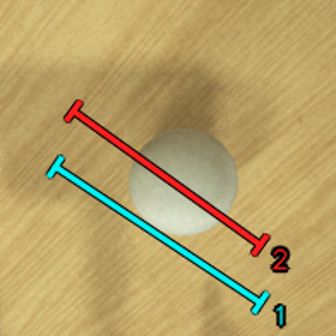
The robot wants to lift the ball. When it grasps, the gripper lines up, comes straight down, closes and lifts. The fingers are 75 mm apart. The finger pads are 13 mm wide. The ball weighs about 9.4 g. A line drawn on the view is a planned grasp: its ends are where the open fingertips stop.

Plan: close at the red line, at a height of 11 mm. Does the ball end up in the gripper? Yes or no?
Yes
